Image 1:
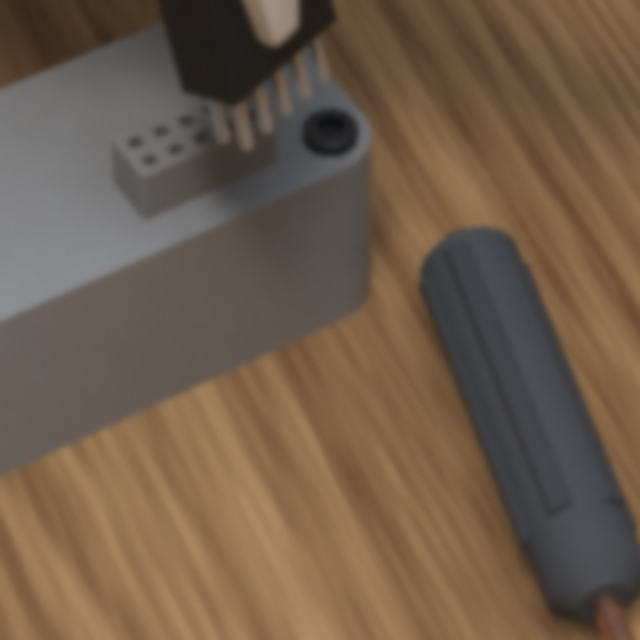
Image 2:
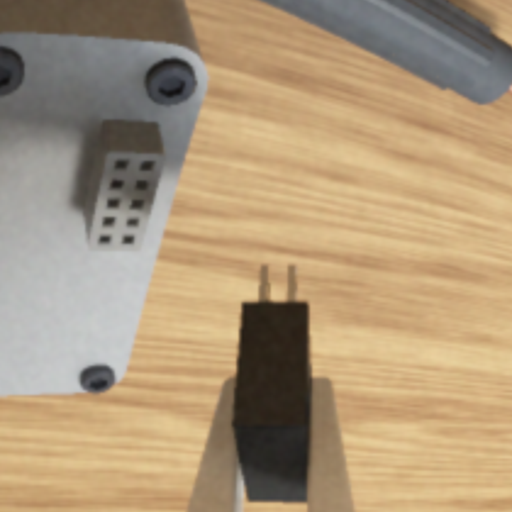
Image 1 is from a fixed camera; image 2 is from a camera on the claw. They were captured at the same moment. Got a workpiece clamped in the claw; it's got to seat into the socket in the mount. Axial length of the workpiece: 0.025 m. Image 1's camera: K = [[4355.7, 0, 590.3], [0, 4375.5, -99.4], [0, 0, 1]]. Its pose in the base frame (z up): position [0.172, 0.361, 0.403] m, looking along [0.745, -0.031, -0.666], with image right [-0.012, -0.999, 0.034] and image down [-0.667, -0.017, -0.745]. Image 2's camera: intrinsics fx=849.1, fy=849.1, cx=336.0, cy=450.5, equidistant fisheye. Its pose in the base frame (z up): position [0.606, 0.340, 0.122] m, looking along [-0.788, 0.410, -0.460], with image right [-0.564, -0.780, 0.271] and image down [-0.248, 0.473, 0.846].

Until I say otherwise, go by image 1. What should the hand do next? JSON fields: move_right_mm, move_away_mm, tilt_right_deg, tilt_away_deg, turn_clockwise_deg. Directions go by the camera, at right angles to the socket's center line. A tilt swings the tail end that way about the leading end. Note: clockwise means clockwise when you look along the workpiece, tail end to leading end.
{"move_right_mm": -9.5, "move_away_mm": 16.3, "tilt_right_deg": 11, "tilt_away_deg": -11, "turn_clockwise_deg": 21}
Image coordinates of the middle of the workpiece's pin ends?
[274, 110]
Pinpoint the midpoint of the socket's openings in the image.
[193, 128]
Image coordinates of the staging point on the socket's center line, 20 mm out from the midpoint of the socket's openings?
[188, 5]
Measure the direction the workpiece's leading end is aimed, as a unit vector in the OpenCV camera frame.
[0.18, 0.84, 0.52]
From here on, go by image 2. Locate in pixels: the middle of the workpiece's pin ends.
[281, 302]
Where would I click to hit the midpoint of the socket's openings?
[125, 204]
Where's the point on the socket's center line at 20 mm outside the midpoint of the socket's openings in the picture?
[144, 312]
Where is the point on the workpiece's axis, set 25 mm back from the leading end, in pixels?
[274, 467]
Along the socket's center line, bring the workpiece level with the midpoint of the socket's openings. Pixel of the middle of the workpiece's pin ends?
[252, 208]
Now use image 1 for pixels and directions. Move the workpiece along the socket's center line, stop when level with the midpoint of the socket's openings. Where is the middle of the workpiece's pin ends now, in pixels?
[277, 223]
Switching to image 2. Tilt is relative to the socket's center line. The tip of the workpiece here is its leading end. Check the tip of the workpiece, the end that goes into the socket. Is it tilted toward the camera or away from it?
Away from it
